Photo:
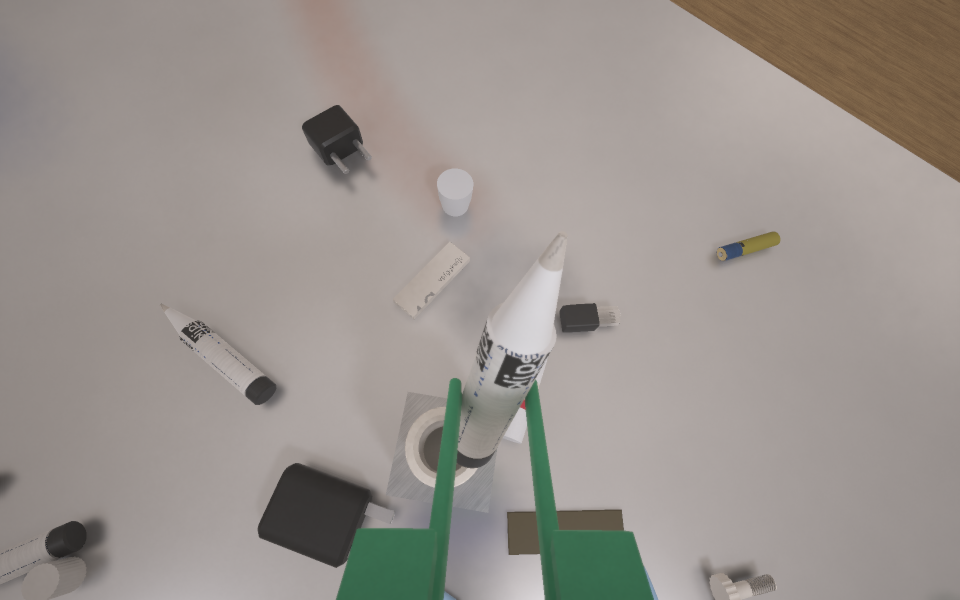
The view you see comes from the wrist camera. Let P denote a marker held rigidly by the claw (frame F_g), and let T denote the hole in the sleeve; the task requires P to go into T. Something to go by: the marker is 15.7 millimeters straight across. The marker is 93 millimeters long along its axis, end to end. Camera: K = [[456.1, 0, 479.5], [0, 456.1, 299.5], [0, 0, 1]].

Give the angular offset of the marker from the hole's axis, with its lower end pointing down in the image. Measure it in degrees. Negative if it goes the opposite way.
20
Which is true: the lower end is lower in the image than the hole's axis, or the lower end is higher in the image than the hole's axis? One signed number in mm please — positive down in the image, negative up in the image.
0.2
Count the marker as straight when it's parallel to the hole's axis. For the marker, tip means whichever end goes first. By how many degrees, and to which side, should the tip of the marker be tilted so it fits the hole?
8° to the right
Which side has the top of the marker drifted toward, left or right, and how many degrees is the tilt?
Right, 8°
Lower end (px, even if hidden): (470, 445)
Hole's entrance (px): (444, 446)
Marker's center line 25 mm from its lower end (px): (485, 410)
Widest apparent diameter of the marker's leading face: 42 px
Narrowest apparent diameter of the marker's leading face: 39 px
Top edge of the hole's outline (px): (445, 419)
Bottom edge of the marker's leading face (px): (471, 466)
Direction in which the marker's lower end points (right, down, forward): [-0.19, 0.63, 0.75]
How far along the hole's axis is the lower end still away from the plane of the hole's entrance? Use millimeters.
Hard to tell when looking along the axis: roughly 1 to 19 mm. A side view would help.
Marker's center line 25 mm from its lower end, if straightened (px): (473, 441)
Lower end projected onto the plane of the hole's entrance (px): (469, 447)
